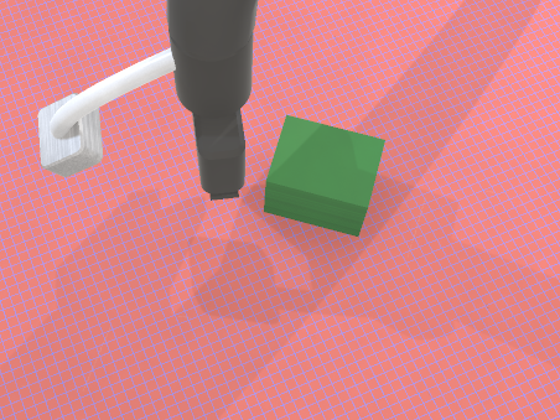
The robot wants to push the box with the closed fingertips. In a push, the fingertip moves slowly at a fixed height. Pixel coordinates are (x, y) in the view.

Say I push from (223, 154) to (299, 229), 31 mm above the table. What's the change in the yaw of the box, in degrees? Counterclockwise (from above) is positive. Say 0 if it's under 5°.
46
